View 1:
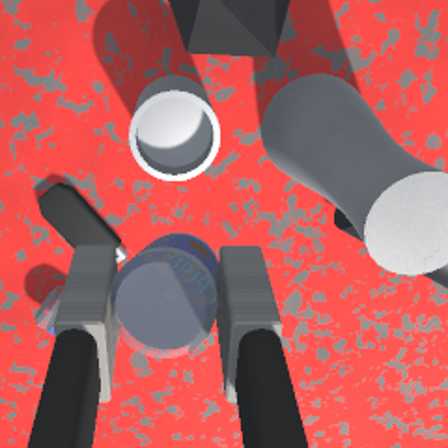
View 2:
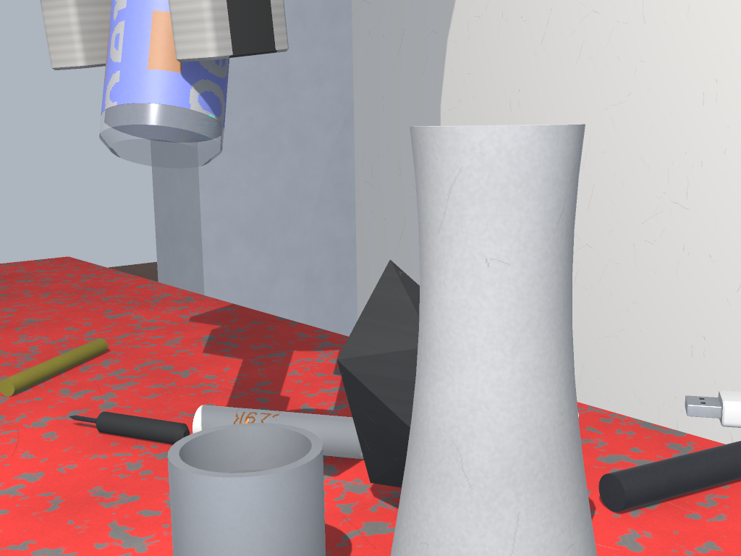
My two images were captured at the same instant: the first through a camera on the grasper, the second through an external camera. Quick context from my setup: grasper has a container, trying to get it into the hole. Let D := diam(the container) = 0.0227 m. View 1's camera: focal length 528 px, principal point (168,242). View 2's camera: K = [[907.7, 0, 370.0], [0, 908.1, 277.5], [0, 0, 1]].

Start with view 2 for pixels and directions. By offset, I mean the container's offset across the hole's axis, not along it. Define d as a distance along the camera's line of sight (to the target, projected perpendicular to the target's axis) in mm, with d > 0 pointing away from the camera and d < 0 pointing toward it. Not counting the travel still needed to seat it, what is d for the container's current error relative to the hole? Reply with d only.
-16.4

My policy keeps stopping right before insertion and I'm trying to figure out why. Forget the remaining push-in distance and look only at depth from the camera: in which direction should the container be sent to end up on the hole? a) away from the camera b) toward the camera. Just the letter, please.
a

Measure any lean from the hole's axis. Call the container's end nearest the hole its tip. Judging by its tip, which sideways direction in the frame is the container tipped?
Left

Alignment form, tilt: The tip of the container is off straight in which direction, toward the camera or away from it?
The tip is off straight by 18° toward the camera.

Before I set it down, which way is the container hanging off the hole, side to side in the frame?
Left
